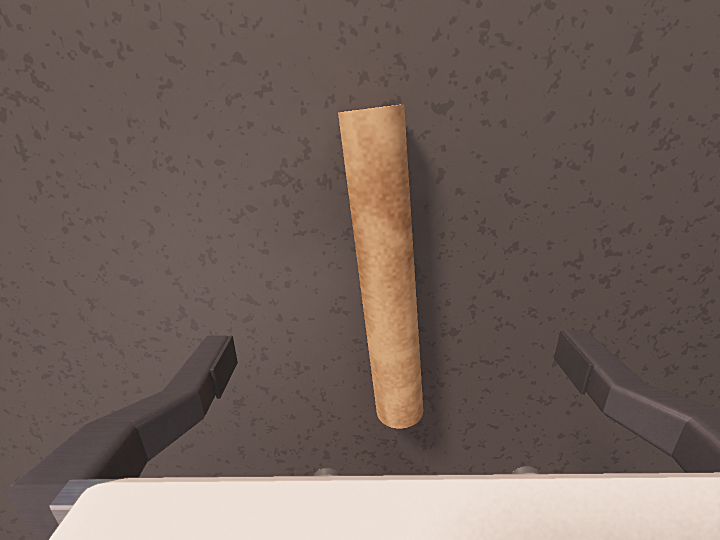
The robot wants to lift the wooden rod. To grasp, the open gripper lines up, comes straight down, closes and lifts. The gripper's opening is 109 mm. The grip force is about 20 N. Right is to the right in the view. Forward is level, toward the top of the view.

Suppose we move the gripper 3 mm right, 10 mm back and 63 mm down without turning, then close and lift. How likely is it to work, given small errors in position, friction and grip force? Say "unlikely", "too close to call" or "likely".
likely

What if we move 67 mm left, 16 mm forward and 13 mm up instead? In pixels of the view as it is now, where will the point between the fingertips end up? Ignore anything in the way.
(171, 328)

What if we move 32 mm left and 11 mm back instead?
(303, 373)

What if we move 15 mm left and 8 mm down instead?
(351, 333)

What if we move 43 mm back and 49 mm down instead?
(384, 360)

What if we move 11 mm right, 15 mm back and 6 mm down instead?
(422, 371)

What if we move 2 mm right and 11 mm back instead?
(399, 372)

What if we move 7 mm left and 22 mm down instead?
(371, 314)
